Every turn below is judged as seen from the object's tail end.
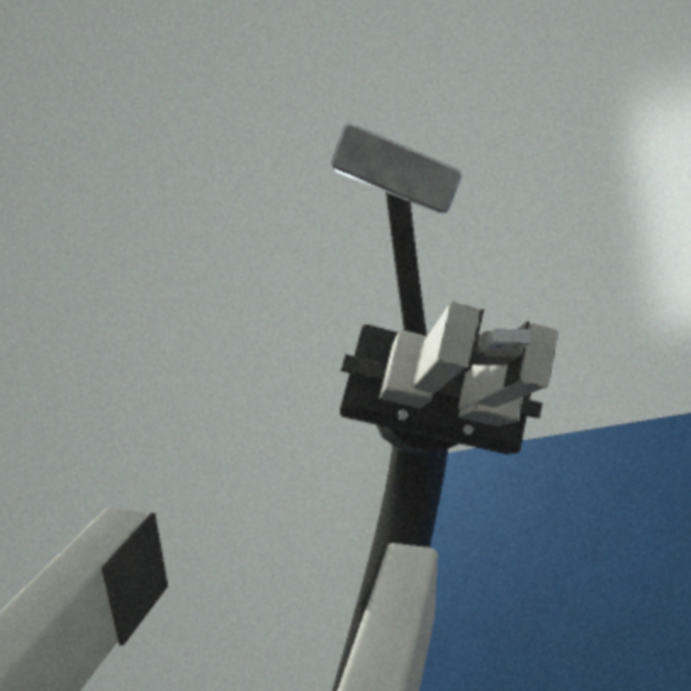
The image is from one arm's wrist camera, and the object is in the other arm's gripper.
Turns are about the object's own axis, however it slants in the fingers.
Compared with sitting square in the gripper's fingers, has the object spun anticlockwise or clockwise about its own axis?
clockwise
